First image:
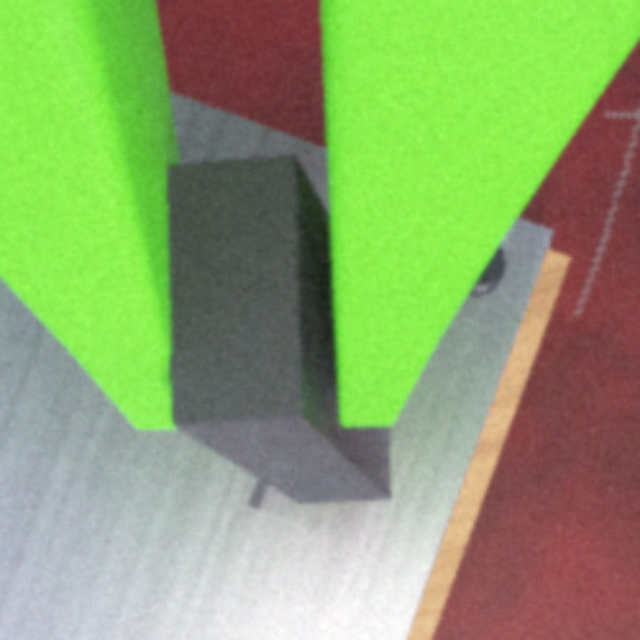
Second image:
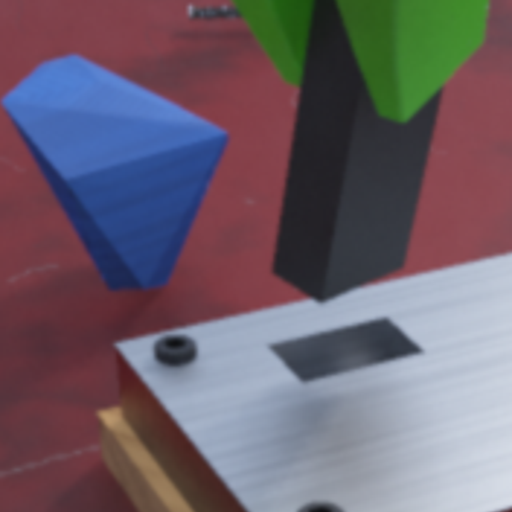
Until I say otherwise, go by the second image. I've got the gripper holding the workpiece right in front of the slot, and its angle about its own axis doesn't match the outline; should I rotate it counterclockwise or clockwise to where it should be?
Rotate it 21° clockwise.

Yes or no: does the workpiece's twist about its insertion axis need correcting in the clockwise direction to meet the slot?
Yes

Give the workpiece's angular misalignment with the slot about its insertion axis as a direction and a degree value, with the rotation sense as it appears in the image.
anticlockwise 21 deg

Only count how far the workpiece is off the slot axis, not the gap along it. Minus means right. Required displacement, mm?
-1.1 mm

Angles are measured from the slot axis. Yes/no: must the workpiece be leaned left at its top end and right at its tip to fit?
yes

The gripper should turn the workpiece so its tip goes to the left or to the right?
So the tip goes to the right.

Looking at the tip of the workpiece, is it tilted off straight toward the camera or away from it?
Away

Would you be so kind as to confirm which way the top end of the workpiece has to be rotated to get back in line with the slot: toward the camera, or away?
Away

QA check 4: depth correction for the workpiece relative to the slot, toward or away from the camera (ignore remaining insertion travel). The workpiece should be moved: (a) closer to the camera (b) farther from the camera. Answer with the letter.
a

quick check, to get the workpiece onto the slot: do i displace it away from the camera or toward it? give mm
toward the camera, 1.3 mm
